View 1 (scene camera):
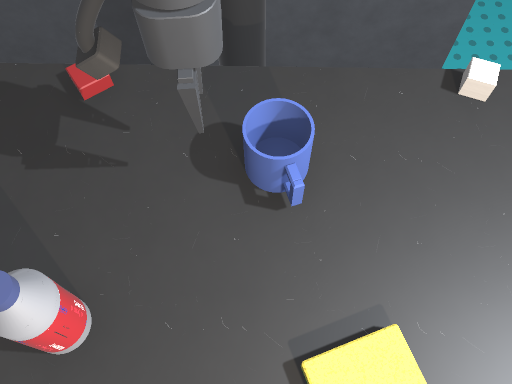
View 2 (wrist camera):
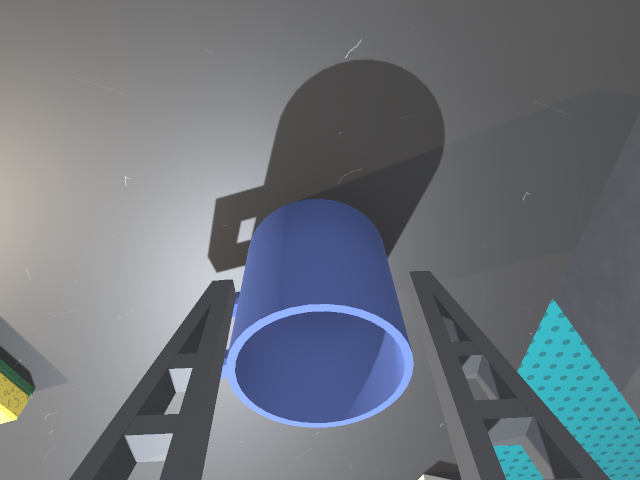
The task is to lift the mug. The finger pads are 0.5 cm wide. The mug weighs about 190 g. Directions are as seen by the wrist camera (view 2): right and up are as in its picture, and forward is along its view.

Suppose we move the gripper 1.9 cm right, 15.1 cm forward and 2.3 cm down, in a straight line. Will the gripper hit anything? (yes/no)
yes

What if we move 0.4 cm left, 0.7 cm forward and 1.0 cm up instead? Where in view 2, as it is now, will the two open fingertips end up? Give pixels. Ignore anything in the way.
(226, 242) and (388, 235)

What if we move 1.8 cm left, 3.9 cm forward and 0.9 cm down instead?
(204, 300) and (329, 295)
